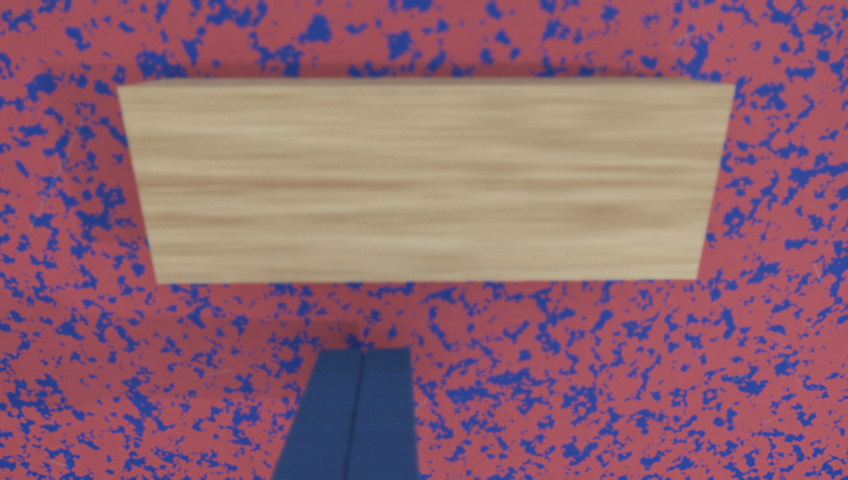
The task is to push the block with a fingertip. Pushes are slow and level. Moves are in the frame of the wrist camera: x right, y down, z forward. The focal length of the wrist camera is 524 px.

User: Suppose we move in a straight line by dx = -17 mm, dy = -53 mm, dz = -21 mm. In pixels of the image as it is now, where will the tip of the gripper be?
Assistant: (233, 66)

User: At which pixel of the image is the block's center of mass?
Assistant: (427, 177)

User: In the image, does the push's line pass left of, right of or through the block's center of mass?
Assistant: Left of it

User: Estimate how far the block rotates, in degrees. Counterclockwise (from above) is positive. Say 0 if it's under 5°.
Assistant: -44
